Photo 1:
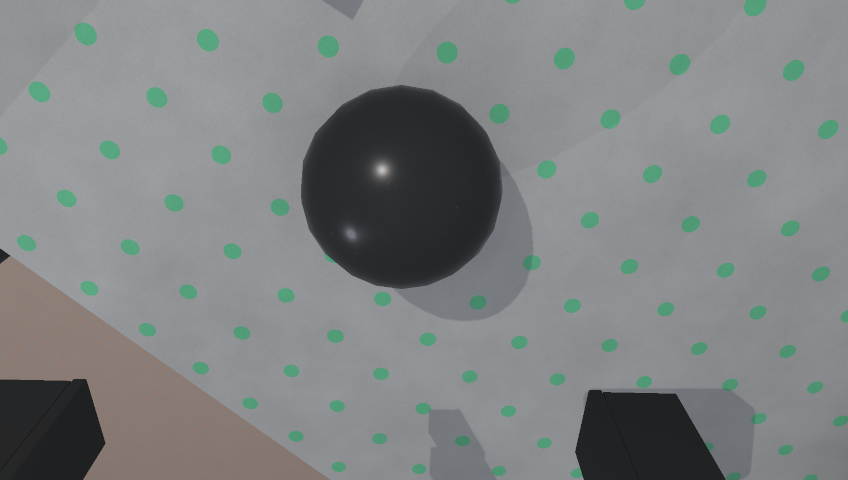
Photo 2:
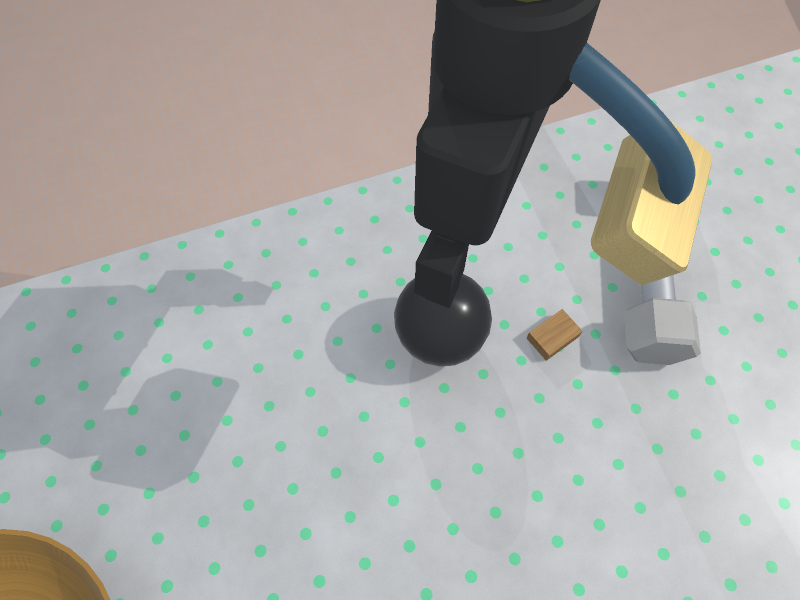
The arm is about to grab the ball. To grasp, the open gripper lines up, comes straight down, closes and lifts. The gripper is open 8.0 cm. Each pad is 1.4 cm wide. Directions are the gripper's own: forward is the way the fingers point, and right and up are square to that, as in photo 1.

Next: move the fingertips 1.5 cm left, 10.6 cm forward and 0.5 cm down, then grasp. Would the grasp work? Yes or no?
No

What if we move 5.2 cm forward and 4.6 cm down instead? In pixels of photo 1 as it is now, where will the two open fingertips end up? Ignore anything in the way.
(225, 400) and (507, 406)

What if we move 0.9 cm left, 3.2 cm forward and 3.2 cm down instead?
(153, 411) and (486, 418)

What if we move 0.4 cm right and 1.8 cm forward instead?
(166, 343) and (578, 352)

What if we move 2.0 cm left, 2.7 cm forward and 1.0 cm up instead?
(49, 273) and (454, 284)

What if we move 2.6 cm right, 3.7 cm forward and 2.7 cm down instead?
(302, 385) and (627, 392)

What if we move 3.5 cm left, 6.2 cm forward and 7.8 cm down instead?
(137, 450) and (386, 455)

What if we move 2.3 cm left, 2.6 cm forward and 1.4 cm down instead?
(63, 370) and (434, 378)
